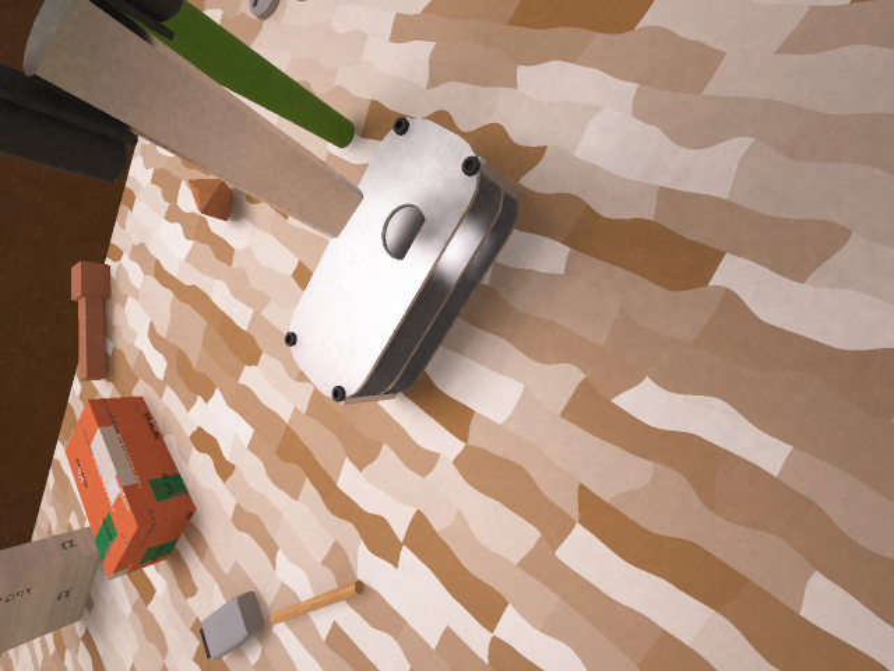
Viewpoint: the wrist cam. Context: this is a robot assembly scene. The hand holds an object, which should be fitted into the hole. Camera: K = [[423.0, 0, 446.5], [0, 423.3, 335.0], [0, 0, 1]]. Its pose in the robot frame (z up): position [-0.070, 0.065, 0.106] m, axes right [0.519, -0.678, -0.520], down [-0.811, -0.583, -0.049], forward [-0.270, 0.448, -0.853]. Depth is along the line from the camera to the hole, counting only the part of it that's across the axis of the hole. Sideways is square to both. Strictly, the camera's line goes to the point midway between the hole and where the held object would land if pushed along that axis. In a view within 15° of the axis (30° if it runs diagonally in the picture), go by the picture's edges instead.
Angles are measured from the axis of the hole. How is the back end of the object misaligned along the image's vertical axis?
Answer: Tilted up
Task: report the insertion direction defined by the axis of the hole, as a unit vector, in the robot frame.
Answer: [0.00, 0.00, -1.00]
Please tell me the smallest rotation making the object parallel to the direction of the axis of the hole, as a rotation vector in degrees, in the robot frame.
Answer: [2, -8, 0]
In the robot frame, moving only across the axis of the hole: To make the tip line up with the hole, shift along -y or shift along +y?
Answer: -y
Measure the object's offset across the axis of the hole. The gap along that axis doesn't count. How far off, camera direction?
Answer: 5.6 mm too far from the camera.
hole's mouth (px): [403, 231]
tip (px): [341, 211]
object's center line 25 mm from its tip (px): [262, 161]
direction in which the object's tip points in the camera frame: [0.47, 0.18, 0.86]
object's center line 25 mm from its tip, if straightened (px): [257, 176]
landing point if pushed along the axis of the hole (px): [389, 230]
